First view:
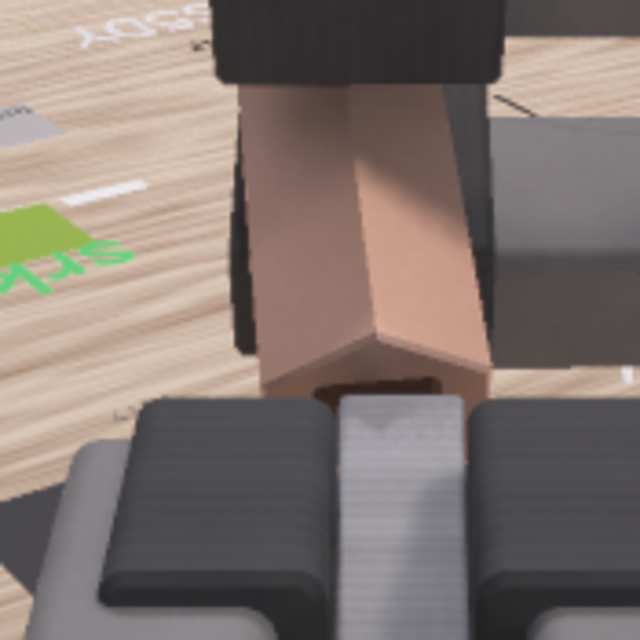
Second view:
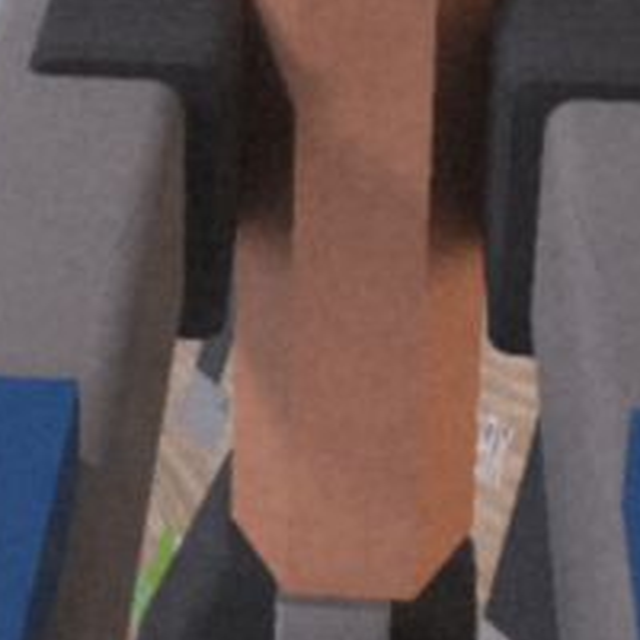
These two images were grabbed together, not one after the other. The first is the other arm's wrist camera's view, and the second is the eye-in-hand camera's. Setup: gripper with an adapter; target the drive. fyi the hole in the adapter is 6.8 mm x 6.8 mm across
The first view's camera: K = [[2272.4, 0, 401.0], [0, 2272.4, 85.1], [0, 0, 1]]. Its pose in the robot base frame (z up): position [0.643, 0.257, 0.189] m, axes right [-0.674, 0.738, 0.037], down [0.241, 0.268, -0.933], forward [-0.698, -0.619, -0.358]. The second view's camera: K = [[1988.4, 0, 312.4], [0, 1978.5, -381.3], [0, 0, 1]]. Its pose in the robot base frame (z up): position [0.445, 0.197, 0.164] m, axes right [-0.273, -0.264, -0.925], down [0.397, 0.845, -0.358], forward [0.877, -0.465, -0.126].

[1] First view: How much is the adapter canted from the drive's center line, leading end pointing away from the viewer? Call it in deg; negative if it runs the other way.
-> 1
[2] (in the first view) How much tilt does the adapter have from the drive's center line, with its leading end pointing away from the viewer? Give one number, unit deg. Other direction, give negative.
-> 1
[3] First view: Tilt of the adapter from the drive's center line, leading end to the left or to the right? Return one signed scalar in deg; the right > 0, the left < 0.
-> 6
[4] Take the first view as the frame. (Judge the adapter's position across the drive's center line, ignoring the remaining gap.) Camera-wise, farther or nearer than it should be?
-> Farther
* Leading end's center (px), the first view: (377, 422)
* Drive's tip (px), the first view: (401, 436)
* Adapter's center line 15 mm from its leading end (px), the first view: (352, 219)
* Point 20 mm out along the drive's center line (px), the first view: (401, 170)
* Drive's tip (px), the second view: (335, 563)
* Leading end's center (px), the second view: (352, 525)
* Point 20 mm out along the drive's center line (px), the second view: (351, 276)
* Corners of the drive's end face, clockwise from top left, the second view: (283, 517), (391, 524), (390, 612), (276, 604)
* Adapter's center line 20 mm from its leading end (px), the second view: (361, 214)
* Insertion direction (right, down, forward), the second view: [-0.04, 0.94, 0.34]
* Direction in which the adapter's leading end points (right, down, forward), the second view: [-0.02, 0.97, 0.24]
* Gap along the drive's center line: 2 mm
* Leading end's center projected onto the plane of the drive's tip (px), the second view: (350, 547)
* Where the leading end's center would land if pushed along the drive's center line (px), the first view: (377, 446)
